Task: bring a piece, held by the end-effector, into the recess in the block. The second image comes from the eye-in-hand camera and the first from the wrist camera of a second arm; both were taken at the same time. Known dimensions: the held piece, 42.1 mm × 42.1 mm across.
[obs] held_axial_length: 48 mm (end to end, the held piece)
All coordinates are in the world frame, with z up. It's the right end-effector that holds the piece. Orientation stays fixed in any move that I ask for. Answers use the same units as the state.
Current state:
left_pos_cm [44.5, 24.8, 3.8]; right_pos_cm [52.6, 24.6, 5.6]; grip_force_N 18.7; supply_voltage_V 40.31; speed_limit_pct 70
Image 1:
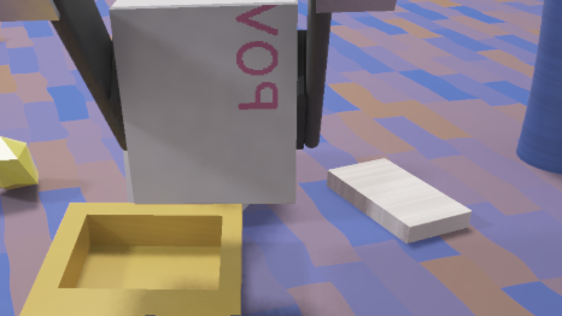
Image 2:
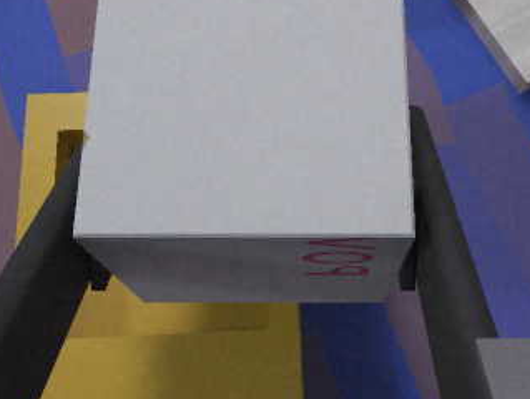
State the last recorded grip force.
18.7 N
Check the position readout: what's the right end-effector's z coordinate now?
5.6
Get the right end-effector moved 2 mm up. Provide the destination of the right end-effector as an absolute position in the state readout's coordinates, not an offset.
[52.6, 24.6, 5.8]
